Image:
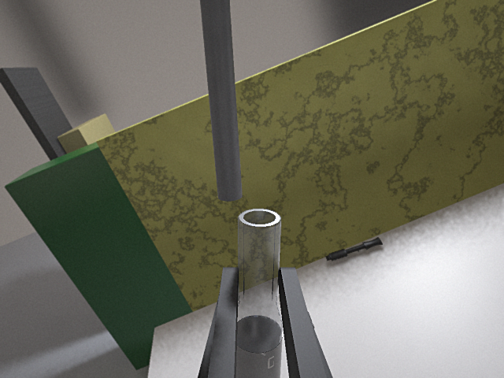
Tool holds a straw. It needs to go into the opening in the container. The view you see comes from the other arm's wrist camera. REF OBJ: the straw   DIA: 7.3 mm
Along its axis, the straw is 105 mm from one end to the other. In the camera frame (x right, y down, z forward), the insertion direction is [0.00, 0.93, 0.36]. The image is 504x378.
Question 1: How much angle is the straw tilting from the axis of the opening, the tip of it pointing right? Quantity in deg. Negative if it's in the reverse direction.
+3

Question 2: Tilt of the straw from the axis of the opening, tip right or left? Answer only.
Right
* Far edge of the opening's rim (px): x=258, y=210
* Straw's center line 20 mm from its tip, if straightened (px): x=229, y=129
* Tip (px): x=230, y=196
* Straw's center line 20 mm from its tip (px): x=225, y=129
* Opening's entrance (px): x=259, y=217
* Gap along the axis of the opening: 7 mm

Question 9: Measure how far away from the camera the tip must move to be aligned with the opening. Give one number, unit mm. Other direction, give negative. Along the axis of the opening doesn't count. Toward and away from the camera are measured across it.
+1
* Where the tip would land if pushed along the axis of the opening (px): x=230, y=218

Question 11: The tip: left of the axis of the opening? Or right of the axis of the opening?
Left
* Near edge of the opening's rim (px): x=260, y=224
